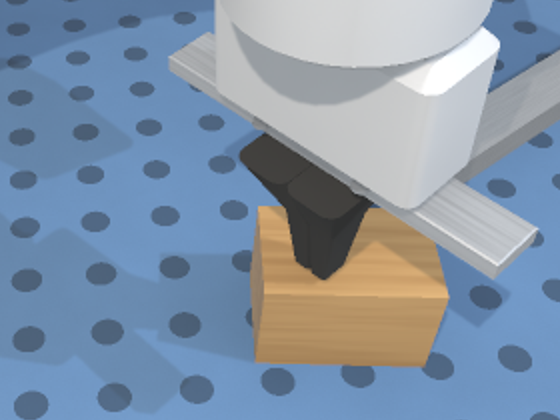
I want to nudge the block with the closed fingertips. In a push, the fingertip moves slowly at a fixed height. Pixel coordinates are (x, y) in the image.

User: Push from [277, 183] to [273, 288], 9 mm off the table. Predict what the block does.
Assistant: It slides, and turns counterclockwise by about 40° (seen from above).

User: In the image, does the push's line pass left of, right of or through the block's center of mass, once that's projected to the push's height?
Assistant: Left of it

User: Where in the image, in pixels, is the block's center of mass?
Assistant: [340, 286]

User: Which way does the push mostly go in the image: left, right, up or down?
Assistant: down
